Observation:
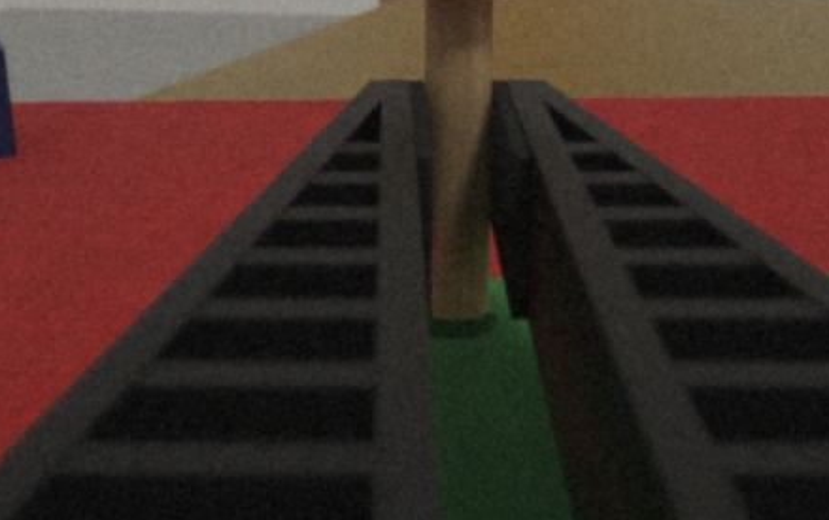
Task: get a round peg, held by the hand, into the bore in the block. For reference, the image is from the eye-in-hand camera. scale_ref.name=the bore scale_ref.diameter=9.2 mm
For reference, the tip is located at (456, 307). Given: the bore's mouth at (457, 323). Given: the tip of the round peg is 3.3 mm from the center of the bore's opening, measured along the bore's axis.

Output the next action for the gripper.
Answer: Tilt the round peg's tail end 4.4° left, pivoting on its tip. Move the round peg 4 mm away from the camera. Then slide it straight in.
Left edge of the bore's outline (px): (416, 325)
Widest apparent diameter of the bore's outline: 82 px
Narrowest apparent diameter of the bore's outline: 32 px
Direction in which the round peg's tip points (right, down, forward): [0.00, 0.98, 0.18]
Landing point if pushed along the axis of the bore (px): (458, 336)
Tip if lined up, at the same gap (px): (455, 295)
